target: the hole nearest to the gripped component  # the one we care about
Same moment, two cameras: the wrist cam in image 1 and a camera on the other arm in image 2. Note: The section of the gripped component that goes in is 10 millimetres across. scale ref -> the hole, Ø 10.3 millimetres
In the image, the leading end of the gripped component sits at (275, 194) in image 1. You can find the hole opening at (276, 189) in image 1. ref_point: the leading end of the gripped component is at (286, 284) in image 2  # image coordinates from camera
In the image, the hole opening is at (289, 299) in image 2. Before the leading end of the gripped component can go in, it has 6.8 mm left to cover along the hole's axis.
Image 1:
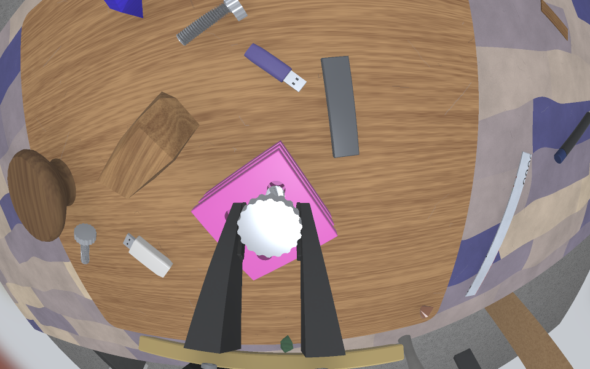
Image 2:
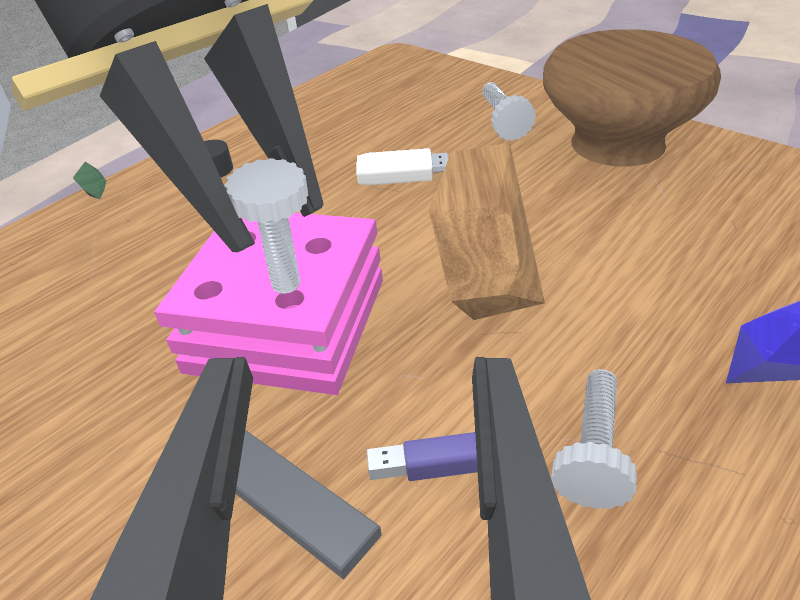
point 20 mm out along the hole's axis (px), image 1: (274, 204)
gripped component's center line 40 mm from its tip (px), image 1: (269, 226)
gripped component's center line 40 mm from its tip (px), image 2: (266, 187)
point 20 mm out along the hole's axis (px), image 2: (278, 253)
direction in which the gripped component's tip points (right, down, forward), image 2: [0.01, 0.70, 0.71]
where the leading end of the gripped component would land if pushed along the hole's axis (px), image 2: (289, 298)
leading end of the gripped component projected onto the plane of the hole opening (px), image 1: (276, 189)
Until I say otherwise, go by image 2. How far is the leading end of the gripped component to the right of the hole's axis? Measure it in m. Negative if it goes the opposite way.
0.0000
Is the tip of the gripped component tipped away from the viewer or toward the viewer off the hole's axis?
away
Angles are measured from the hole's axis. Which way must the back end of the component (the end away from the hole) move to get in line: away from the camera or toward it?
Away from the camera
